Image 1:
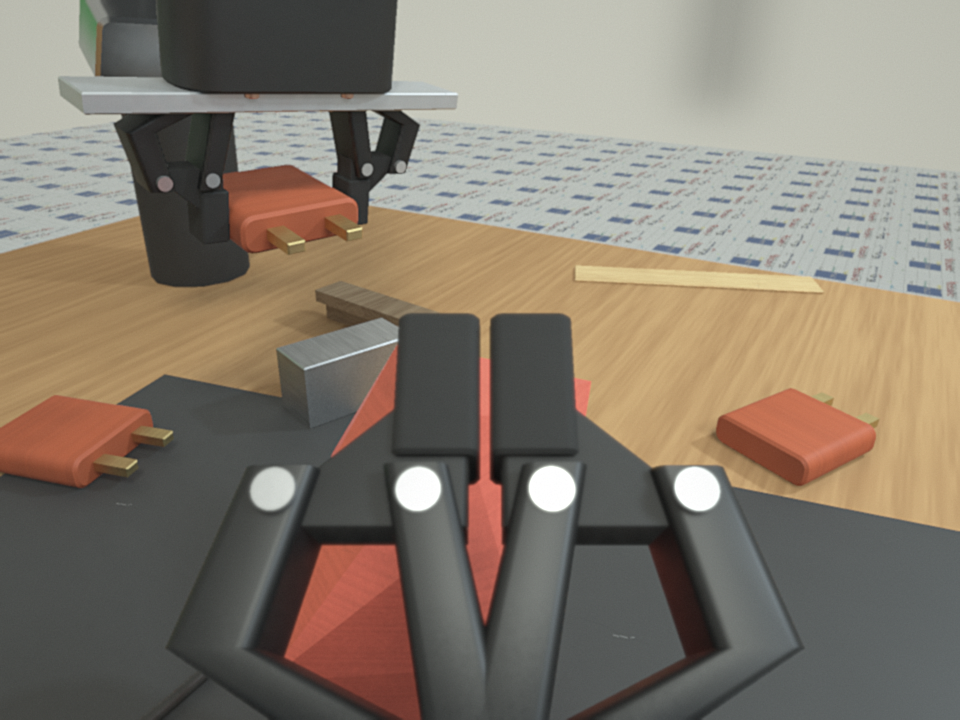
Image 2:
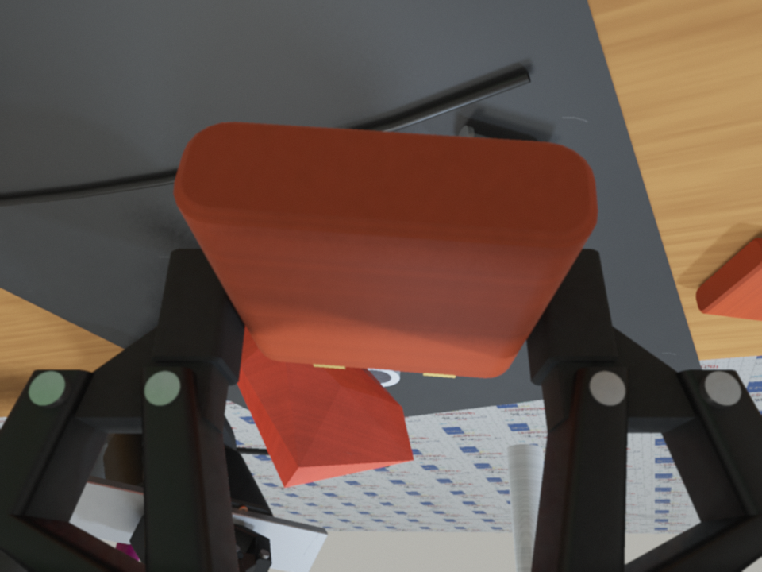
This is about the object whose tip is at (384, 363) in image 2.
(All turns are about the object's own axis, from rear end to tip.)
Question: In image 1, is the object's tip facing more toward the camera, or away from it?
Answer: Toward
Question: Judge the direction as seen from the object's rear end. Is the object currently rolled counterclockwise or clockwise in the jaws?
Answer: Clockwise
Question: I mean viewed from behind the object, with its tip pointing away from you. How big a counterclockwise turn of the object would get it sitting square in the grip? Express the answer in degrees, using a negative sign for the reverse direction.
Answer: 5
